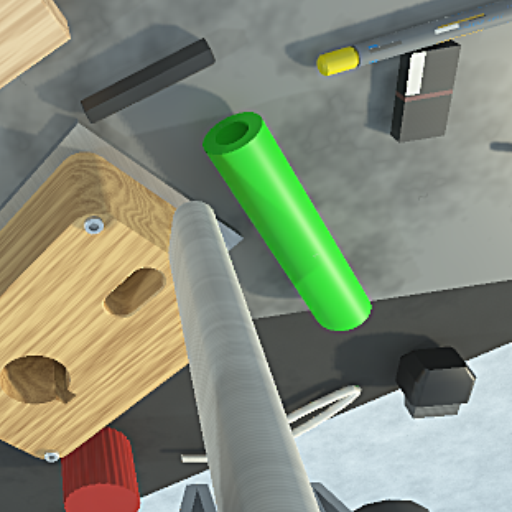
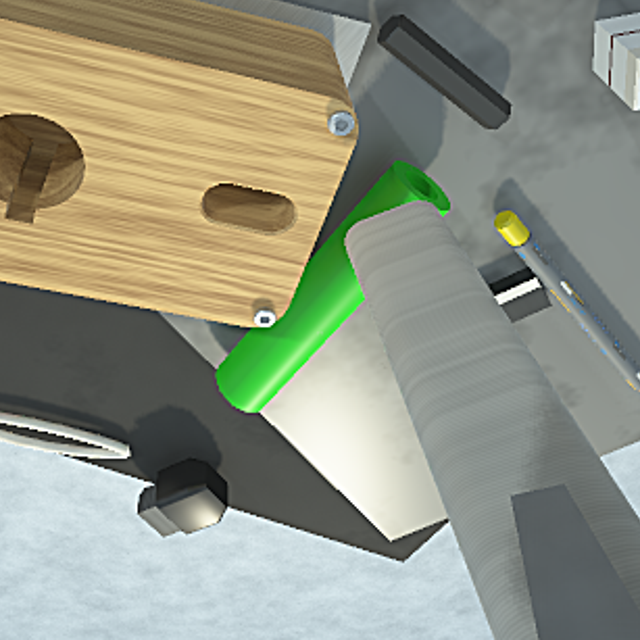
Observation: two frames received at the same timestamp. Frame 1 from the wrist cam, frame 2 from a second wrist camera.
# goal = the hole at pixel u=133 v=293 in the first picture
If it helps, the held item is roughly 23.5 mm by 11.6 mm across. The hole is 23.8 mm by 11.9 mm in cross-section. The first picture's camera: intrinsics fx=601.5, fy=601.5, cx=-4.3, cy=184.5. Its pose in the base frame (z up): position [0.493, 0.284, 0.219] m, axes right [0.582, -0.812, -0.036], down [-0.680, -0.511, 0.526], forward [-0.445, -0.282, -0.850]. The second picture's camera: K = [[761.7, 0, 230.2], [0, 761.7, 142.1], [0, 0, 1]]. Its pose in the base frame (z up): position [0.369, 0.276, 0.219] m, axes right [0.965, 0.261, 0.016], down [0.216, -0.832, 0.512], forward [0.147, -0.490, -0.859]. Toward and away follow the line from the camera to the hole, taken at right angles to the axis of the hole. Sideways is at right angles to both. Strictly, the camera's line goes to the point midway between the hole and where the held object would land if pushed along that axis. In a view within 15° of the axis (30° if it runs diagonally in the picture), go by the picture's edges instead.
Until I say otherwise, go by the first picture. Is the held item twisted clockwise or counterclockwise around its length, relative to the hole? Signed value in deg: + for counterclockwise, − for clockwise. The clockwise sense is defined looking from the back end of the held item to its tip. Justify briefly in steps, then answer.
Across its tip, its midline runs from [170, 234] to [211, 237]
Matched to the hole, that would run from [176, 224] to [205, 247]
So it's rolled about 37° counterclockwise
So: 37

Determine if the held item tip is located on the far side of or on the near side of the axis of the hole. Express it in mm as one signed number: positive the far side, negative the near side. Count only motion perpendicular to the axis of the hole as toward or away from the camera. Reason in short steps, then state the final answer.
The first picture: tip at [190, 236], hole at [133, 293]
The second picture: tip at [392, 231], hole at [248, 209]
Let g be the gap along the axis, d the offset away from the first picture's camera, and s the offset to the right in the first picture
s ≈ 21.9 mm
In the first picture it looks -13.1 mm out along the axis: 0.68 g + 0.73 d - 0.06 s = -13.1
In the second picture it looks 33.7 mm across the axis (right is positive): -0.79 d + 0.61 s = 33.7
Solving: g = 10.3 mm, d = -25.7 mm
So: -25.7

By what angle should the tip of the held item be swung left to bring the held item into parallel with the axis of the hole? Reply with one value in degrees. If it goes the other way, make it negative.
4

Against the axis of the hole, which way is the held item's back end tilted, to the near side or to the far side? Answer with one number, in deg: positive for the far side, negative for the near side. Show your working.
Tip at [190, 236]
50 mm back along its center line: [222, 354]
If it were straight, that would be at [244, 370]
The difference has a component of 18.4 px to the near side
At about 3.07 px/mm, that's 18.4 / 3.07 = 6.0 mm
Its back end leans asin(6.0 / 50) = 7° that way, so its tip points to the far side
So: -7

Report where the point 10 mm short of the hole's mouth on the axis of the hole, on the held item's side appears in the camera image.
[138, 314]

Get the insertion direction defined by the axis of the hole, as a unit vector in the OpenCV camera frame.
[0.04, -0.53, 0.85]

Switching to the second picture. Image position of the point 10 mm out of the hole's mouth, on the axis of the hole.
[250, 234]

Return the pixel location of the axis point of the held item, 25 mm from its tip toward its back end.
[423, 291]

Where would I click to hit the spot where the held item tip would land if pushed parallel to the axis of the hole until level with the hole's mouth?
[384, 206]

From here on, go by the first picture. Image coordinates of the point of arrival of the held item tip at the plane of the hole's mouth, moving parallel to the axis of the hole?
[183, 216]
